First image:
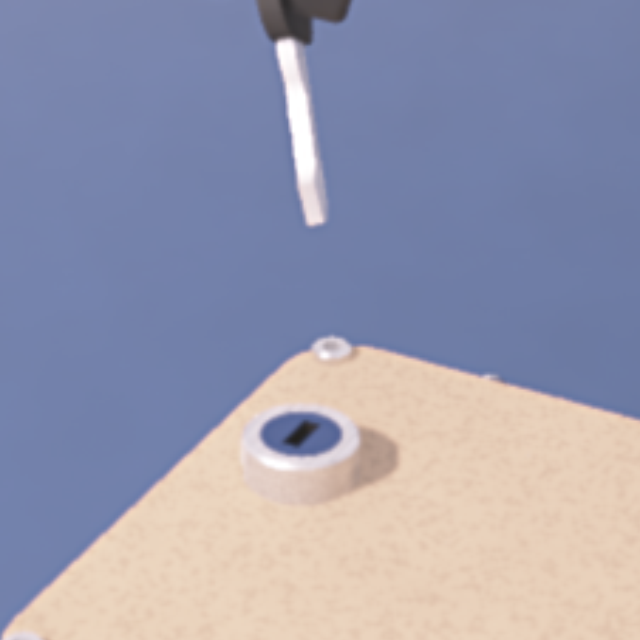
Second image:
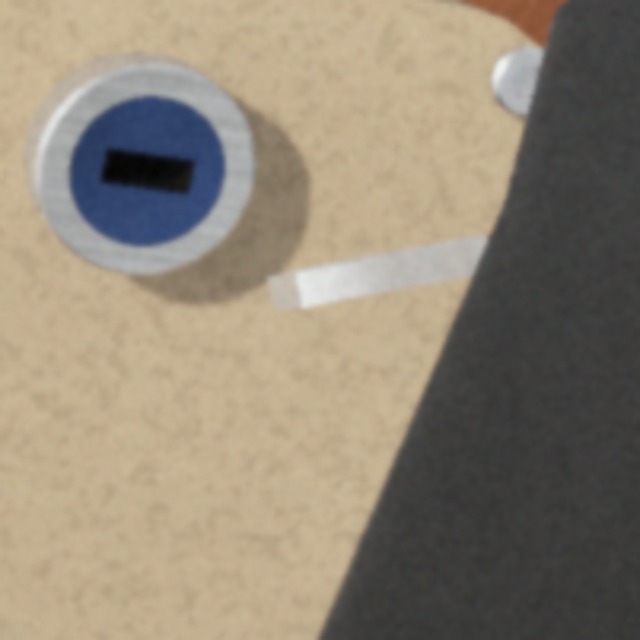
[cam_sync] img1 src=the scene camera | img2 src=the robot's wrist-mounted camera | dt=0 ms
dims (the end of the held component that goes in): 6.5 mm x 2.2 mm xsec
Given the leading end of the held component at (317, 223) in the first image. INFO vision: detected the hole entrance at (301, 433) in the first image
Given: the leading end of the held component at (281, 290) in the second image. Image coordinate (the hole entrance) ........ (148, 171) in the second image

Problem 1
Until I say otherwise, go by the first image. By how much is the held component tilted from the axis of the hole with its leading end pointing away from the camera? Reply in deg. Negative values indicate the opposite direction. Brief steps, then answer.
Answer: If it were straight, the held component would be seen about 62° from end-on
It's seen about 95° from end-on
Its back end leans 95 - 62 = 33° further from the camera, so its leading end points nearer to the camera
So: -33
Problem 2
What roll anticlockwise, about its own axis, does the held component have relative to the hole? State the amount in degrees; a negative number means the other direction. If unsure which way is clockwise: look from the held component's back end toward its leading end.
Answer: 16
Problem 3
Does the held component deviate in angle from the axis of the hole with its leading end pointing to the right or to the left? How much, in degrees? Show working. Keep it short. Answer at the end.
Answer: Leading end at (317, 223)
30 mm back along its center line: (286, 17)
If it were straight, that would be at (317, 27)
The difference has a component of 31.2 px to the left
At about 7.23 px/mm, that's 31.2 / 7.23 = 4.3 mm
Its back end leans asin(4.3 / 30) = 8° that way, so its leading end points to the right
So: Right, 8 degrees
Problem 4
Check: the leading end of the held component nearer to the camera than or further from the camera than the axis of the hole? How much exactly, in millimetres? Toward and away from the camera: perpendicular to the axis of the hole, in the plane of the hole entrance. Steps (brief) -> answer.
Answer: The first image: leading end at (317, 223), hole at (301, 433)
The second image: leading end at (281, 290), hole at (148, 171)
Let g be the gap along the axis, d the offset away from the first image's camera, and s the offset to the right in the first image
s ≈ 2.3 mm
In the first image it looks 29.9 mm out along the axis: 0.83 g + 0.55 d = 29.9
In the second image it looks 1.4 mm across the axis (right is positive): 0.93 d - 0.37 s = 1.4
Solving: g = 34.4 mm, d = 2.4 mm
So: Further, 2.4 mm
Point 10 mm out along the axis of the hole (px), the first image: (300, 377)
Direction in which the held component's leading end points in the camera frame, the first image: [0.14, 0.99, -0.08]
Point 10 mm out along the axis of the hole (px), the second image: (170, 197)
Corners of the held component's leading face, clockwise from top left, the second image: (267, 277), (288, 272), (295, 304), (273, 309)
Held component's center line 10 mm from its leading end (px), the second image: (381, 273)
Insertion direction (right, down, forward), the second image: [-0.41, -0.12, 0.90]
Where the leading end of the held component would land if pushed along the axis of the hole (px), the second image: (186, 187)
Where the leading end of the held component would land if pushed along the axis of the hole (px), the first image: (316, 424)
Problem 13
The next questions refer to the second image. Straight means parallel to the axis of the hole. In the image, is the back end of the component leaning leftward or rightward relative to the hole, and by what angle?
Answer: Rightward, 29°
